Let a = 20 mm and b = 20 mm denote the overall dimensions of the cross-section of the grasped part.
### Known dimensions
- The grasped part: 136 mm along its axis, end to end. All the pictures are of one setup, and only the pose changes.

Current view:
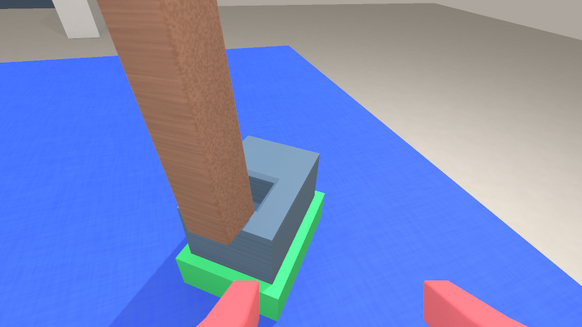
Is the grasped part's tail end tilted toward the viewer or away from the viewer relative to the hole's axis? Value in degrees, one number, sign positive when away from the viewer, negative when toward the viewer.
4

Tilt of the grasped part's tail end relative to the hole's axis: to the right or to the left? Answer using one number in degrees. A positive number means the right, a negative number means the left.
-4

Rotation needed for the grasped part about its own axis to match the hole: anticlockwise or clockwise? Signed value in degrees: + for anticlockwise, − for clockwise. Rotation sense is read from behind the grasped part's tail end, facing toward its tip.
3

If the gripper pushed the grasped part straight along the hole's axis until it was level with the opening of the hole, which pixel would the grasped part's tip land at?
[222, 223]

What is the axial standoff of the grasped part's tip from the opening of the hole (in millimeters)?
2.3

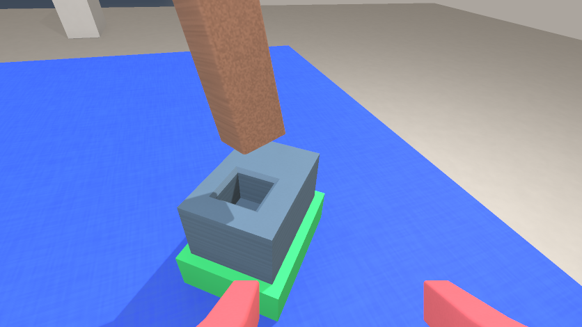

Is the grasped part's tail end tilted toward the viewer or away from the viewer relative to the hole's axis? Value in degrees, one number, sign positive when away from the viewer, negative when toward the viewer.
6

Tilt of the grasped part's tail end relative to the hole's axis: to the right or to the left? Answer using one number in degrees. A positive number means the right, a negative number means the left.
-11

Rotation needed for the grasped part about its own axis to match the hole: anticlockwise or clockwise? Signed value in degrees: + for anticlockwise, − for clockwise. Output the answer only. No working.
29

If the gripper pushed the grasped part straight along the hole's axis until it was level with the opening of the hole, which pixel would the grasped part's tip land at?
[255, 190]

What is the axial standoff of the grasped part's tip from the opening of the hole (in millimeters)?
29.4

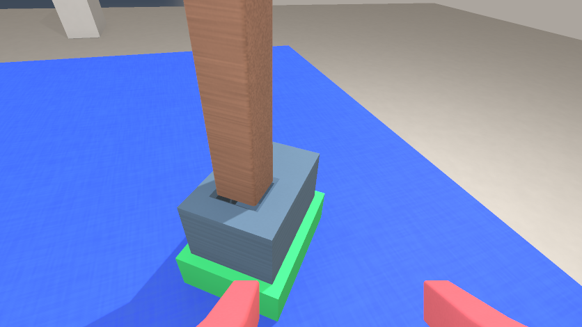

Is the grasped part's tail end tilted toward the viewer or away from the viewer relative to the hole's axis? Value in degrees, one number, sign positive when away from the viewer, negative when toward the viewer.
0

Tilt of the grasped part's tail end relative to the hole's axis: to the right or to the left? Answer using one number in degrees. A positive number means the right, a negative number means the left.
0

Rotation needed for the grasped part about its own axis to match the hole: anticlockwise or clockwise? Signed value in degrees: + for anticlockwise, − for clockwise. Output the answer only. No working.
0

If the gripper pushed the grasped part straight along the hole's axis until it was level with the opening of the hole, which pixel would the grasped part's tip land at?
[245, 187]

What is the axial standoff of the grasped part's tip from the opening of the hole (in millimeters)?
0.4

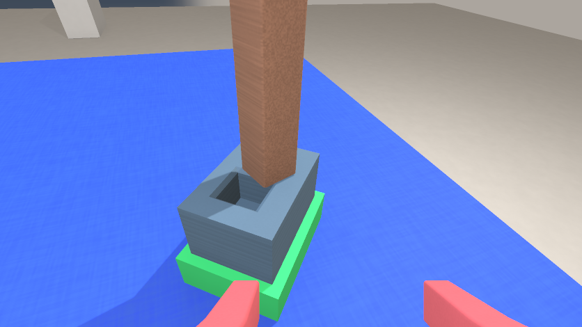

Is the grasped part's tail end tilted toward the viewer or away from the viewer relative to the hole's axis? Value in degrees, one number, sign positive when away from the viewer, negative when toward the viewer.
1

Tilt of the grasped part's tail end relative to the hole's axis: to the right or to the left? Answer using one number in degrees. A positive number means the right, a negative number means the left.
0

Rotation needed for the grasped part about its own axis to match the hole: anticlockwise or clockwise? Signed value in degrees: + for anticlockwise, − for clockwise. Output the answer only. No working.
29

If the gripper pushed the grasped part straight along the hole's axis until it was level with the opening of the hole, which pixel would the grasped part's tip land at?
[268, 171]

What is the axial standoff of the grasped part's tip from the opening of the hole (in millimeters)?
1.1

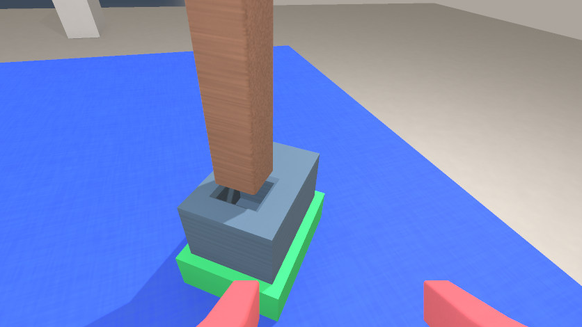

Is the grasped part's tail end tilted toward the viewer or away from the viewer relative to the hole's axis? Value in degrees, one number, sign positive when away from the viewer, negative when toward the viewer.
0

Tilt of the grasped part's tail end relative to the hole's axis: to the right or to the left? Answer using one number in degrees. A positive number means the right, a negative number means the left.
0

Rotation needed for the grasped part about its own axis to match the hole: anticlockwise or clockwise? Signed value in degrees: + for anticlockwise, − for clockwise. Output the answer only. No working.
0

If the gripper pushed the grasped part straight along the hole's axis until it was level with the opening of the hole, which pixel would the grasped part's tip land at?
[246, 187]

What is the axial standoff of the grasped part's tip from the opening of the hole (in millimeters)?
7.2

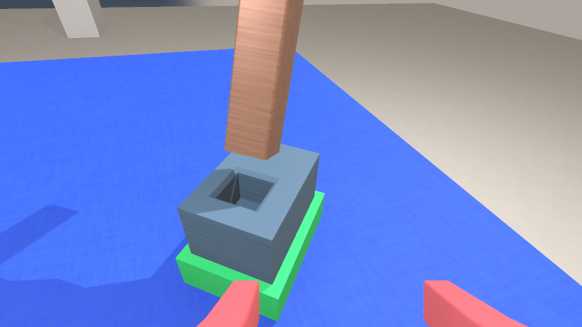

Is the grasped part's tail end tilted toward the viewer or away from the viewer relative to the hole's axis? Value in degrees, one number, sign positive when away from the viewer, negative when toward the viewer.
20

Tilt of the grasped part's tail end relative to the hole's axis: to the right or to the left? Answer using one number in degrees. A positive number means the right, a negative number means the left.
11

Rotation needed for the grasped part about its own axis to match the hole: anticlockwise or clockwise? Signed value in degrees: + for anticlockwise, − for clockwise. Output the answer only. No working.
-4

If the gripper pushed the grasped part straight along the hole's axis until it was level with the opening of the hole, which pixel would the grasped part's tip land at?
[254, 176]

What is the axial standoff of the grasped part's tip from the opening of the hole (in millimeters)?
15.5

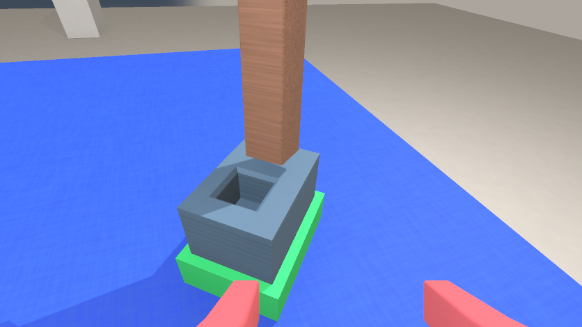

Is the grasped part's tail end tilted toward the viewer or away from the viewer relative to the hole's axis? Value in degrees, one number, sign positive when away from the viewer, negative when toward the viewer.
8

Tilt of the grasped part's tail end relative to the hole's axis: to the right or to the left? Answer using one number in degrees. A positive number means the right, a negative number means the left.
1

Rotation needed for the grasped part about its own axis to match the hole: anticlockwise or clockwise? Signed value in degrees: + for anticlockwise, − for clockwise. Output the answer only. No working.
5

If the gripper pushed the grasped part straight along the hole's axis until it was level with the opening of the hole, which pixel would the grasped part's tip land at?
[273, 168]

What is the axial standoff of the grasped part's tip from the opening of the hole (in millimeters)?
10.3

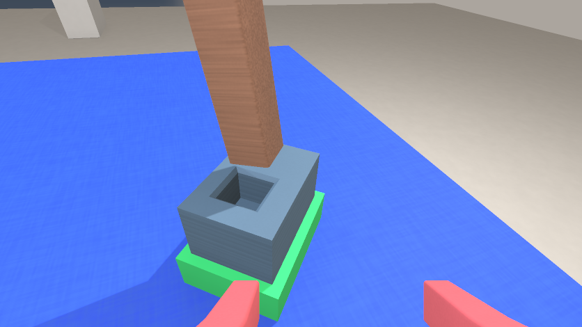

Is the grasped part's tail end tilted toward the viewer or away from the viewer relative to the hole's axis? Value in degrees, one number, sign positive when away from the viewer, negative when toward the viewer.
4

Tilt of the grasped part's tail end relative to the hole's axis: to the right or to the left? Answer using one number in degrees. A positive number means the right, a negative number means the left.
-8

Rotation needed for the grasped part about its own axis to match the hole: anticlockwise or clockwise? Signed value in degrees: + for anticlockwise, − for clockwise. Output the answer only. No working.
-3

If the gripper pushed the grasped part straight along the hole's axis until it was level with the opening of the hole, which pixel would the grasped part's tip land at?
[258, 174]

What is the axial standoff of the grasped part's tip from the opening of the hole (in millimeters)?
12.9
